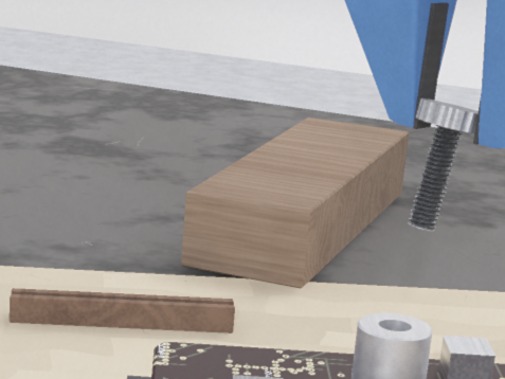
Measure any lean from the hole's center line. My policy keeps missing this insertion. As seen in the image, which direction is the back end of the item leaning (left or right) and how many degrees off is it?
Right, 9 degrees

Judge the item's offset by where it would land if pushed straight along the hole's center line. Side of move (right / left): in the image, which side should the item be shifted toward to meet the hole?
Left

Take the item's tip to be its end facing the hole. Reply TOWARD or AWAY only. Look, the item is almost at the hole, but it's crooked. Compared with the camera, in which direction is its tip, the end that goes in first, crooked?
TOWARD

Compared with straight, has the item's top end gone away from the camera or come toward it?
Away
